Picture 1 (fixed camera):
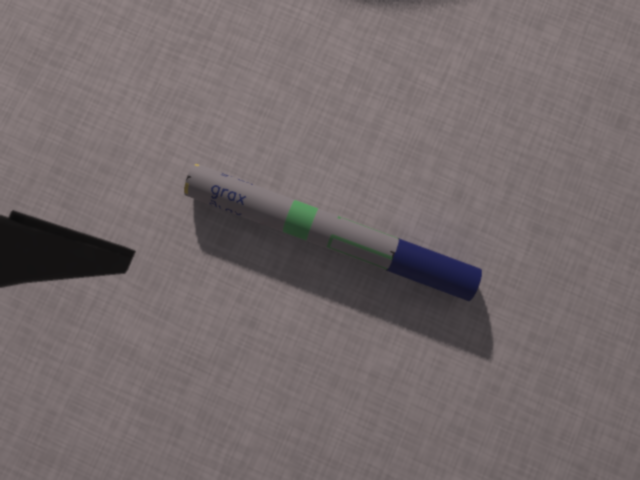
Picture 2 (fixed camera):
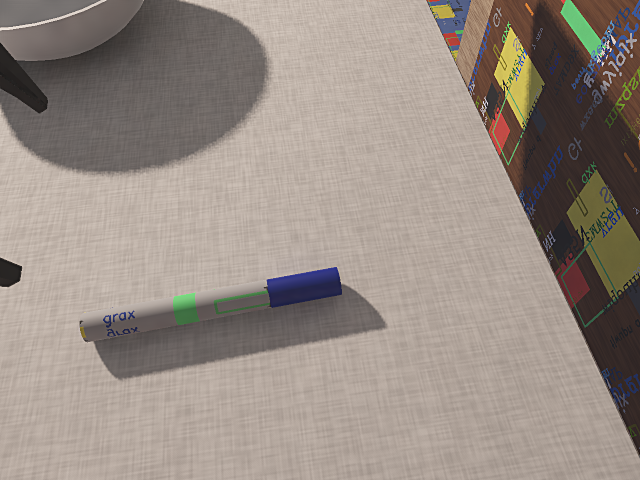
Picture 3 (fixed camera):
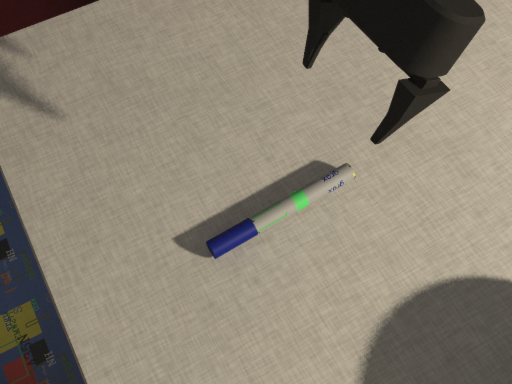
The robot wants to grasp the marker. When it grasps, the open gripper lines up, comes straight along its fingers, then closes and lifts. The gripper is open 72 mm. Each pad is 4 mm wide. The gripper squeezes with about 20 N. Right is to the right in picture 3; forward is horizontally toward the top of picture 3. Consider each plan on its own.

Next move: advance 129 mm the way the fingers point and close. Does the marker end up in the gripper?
Yes.

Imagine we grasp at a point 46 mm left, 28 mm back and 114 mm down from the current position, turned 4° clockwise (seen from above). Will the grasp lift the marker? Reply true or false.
true

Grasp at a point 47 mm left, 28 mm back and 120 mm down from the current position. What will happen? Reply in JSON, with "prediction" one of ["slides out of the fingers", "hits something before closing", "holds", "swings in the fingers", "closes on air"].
{"prediction": "holds"}

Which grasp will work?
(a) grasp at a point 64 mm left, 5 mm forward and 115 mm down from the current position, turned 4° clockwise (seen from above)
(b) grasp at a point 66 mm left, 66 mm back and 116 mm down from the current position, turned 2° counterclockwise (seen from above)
(b)

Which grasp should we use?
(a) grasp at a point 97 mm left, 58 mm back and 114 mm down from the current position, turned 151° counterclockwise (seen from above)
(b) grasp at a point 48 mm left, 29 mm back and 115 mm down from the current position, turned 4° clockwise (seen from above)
(b)

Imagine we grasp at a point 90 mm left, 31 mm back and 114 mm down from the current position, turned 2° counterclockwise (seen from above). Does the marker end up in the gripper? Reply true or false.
true
